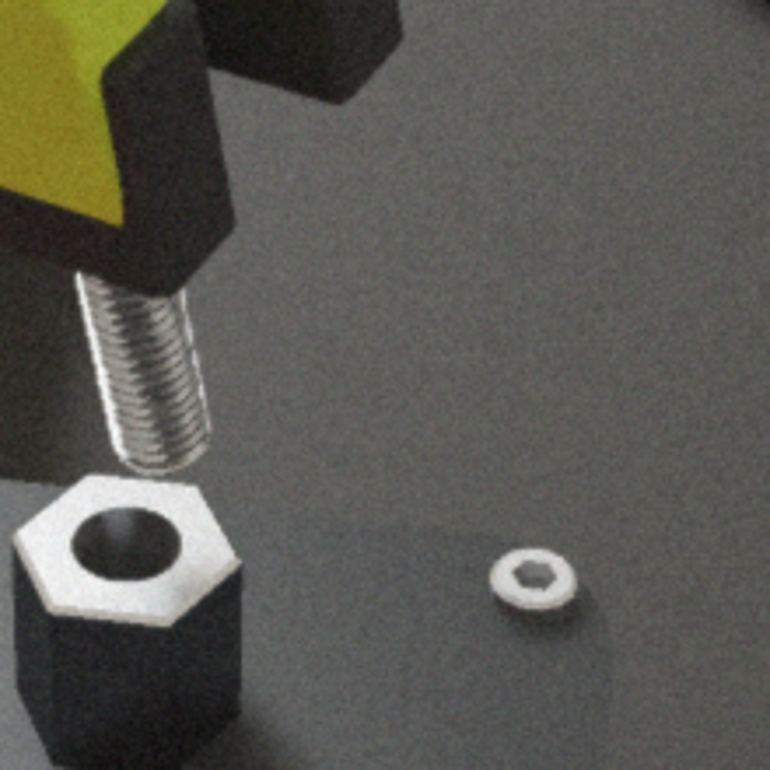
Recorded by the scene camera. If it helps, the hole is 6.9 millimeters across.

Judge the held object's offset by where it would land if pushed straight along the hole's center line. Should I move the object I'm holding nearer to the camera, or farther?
I should move it nearer.
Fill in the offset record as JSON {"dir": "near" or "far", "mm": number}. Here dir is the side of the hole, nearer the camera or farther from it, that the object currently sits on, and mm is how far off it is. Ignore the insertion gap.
{"dir": "far", "mm": 1.6}
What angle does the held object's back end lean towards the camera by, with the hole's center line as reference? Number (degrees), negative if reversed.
4
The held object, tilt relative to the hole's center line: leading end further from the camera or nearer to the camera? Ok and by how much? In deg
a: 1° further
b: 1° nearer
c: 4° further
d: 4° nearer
c
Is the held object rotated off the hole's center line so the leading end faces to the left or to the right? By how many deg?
9° right
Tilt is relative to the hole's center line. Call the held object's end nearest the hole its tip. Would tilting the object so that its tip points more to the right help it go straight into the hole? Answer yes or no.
no
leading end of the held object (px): x=164, y=442
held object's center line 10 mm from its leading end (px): x=138, y=320
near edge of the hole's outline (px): x=126, y=583
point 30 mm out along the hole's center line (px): x=123, y=143
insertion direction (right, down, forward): [-0.01, 0.85, 0.52]
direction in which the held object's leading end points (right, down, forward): [0.15, 0.80, 0.58]
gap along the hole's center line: 6.7 mm
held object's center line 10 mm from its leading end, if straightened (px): x=164, y=312
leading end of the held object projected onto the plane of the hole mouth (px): x=164, y=525
